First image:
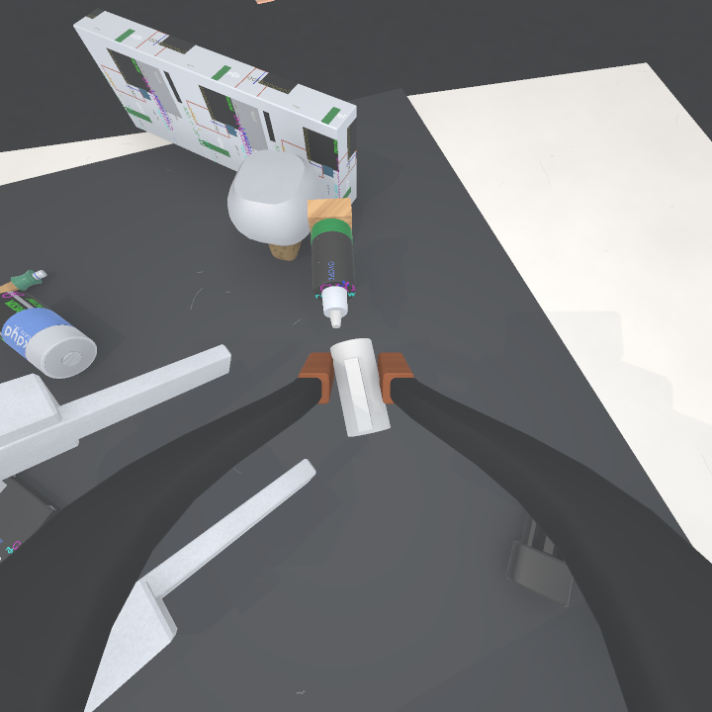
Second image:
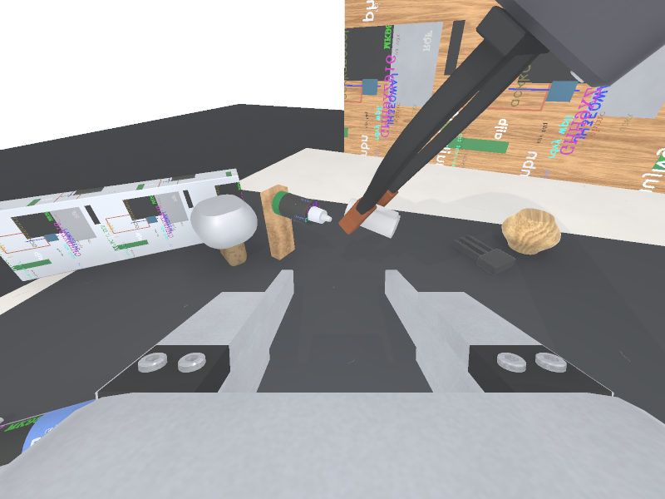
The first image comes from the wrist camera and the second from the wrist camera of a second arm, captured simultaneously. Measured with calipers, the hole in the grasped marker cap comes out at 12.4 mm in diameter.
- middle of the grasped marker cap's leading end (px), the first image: [350, 344]
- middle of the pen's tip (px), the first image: [336, 326]
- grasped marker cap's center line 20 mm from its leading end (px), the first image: [361, 395]
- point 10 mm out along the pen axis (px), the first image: [337, 348]
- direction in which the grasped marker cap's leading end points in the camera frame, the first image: [-0.21, -0.97, 0.16]
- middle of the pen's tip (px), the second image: [330, 219]
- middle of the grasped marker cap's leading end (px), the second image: [349, 208]
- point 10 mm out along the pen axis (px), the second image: [342, 223]
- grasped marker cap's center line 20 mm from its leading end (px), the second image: [376, 219]
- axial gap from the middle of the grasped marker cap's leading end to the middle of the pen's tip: 12.2 mm
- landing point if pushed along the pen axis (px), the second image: [334, 204]
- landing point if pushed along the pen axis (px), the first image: [348, 315]
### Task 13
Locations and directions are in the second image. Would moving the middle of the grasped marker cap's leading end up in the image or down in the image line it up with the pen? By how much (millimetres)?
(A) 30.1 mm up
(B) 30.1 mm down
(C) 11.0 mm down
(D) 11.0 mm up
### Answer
C
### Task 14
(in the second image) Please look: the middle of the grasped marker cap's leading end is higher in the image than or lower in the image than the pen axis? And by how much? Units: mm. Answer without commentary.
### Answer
11.0 mm higher
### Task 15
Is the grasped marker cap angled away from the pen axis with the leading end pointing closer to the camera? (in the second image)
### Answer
yes
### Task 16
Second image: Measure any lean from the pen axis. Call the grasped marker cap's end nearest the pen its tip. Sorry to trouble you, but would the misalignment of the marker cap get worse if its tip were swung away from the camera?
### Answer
No
